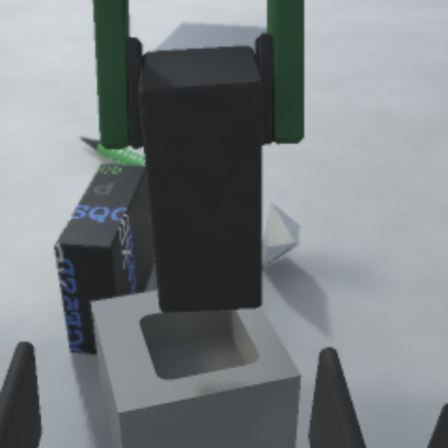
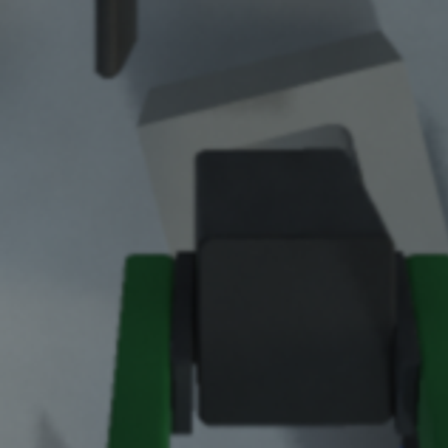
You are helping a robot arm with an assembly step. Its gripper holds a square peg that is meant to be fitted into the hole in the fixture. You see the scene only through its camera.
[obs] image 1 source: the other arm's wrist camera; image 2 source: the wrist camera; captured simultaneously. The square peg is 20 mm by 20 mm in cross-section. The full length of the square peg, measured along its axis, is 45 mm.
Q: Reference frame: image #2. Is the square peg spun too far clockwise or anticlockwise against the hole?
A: clockwise
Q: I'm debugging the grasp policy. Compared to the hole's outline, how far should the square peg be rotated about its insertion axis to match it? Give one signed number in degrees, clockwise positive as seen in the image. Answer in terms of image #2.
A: -14°
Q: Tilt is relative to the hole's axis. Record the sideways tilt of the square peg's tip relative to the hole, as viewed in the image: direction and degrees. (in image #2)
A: Left, 2°
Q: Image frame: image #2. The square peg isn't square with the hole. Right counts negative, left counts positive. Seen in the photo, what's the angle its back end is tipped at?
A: -2°
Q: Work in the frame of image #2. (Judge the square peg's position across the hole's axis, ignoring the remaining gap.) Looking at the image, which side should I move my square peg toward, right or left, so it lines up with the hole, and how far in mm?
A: Right, 3 mm
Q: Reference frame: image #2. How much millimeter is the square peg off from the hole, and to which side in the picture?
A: 3 mm to the left
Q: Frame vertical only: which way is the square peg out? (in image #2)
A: Toward the top
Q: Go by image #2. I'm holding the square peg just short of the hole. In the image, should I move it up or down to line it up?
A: down
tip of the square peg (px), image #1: (209, 282)
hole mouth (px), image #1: (197, 338)
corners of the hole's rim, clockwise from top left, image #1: (137, 316), (230, 299), (263, 361), (158, 382)
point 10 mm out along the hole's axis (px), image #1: (196, 301)
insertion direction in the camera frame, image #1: [0.03, 0.84, 0.54]
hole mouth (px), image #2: (288, 216)
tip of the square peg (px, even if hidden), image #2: (272, 224)
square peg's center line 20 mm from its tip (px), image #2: (281, 265)
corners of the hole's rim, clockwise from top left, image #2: (189, 158), (347, 118), (387, 273), (230, 312)
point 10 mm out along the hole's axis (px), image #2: (291, 233)
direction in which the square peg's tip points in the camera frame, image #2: [-0.03, -0.07, 1.00]
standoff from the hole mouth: 17 mm
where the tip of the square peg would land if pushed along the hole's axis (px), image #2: (268, 195)
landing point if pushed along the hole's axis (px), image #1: (210, 346)
